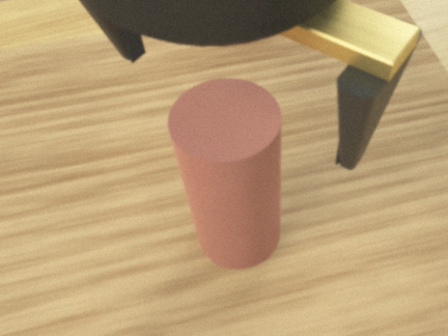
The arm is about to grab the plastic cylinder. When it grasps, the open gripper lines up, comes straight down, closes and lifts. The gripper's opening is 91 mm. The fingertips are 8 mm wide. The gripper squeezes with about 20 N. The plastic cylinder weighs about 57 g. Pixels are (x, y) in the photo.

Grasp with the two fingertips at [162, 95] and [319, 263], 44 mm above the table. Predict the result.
It's held firmly, and lifts cleanly.
